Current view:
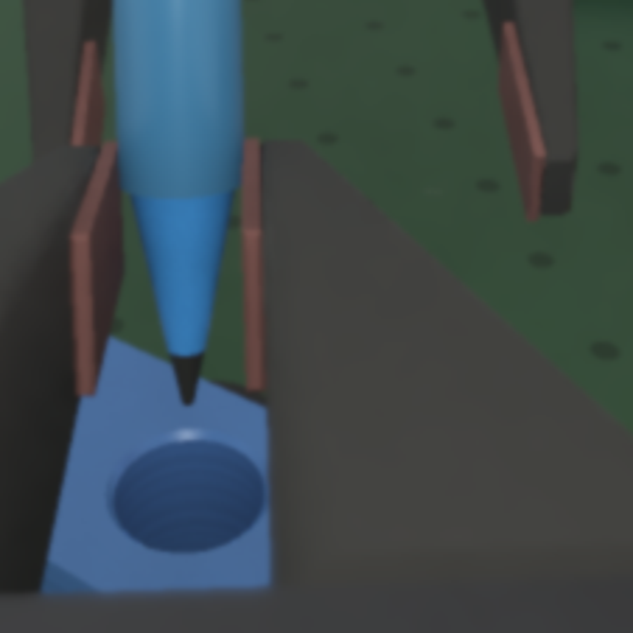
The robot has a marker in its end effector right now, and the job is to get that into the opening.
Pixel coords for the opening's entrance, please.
[189, 487]

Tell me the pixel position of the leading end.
[188, 402]

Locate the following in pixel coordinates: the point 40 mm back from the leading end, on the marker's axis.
[179, 85]

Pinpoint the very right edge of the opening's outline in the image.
[264, 481]

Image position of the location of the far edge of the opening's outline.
[186, 434]

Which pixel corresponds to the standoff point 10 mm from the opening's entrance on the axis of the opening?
[186, 425]

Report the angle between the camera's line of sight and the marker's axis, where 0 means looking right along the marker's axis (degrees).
66°

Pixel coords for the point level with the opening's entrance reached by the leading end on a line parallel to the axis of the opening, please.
[193, 504]

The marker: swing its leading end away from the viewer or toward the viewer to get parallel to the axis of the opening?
away

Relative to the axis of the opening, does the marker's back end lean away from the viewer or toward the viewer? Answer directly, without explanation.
away

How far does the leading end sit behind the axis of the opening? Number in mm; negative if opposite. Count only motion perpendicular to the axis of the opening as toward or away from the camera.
-2.9

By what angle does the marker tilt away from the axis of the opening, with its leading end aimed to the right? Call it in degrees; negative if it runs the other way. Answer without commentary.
-1

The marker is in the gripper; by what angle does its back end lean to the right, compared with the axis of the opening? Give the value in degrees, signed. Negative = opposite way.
1
